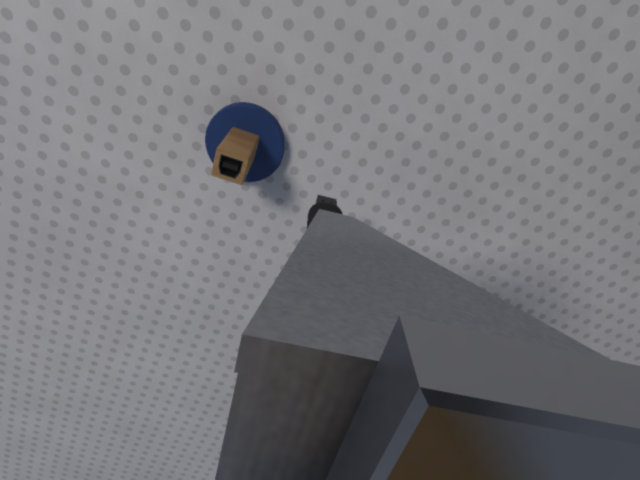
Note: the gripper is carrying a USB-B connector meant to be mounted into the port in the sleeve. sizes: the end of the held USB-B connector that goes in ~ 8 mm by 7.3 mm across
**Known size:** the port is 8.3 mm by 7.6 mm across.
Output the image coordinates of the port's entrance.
[229, 167]
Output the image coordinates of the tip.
[324, 204]
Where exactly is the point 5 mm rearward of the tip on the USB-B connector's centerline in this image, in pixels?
[325, 209]
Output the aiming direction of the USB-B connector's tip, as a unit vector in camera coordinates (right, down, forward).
[0.00, -0.47, 0.88]
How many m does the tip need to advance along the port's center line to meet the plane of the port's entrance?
0.008 m
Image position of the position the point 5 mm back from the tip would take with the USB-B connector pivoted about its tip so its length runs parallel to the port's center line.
[325, 209]
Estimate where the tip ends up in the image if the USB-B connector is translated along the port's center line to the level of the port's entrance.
[324, 196]
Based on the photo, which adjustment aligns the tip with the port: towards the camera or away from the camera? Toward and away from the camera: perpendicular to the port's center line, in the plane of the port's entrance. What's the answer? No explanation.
towards
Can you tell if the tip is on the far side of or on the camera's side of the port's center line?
far side
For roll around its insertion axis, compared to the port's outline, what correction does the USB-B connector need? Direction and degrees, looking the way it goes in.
Clockwise 5°
